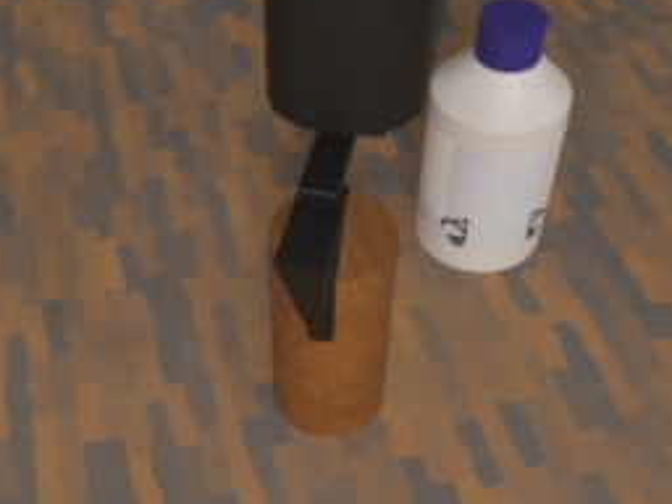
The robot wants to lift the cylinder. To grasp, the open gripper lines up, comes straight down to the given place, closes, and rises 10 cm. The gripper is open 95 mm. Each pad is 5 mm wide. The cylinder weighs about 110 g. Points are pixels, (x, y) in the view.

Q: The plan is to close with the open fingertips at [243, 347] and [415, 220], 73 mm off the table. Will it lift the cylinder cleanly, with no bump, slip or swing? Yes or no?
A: Yes
